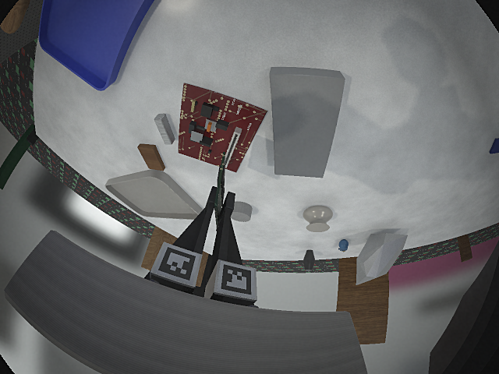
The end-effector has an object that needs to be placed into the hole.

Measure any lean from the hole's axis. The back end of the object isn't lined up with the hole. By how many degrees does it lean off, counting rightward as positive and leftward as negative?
+8°

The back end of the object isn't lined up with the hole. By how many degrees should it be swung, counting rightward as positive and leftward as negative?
-8°

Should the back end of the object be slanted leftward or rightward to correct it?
It should be slanted leftward.

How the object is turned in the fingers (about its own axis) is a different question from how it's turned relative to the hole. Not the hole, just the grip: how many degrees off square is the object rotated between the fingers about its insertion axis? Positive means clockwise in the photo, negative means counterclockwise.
-12°

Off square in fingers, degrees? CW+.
-12°

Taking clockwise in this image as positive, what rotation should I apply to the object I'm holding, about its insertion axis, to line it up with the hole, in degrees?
+12°

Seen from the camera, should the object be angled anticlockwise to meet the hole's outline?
No

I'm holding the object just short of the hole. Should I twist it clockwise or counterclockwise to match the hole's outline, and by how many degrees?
Clockwise, 12 degrees.
